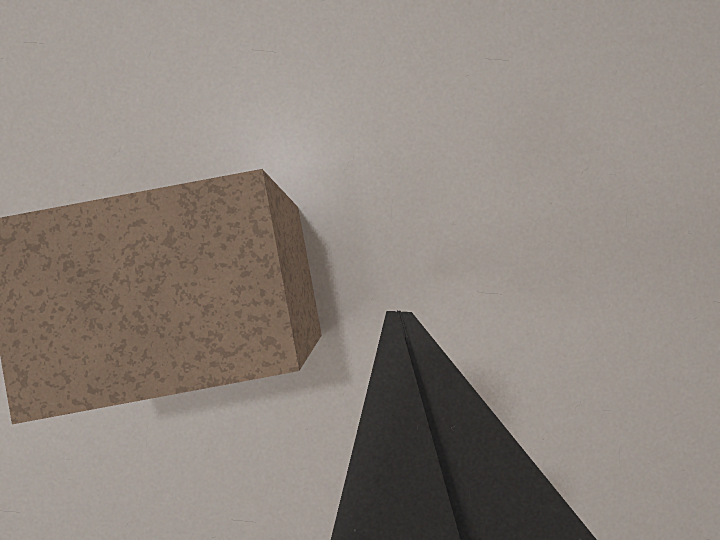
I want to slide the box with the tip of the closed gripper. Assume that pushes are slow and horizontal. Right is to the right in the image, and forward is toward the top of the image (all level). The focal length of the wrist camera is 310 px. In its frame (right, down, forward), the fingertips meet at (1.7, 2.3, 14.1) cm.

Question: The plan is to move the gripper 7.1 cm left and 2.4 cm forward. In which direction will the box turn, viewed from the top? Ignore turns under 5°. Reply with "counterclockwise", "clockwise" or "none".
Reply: counterclockwise

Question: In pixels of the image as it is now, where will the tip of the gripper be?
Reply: (242, 268)

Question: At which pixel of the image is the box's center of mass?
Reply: (187, 291)

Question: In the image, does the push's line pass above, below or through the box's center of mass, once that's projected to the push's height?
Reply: Above it
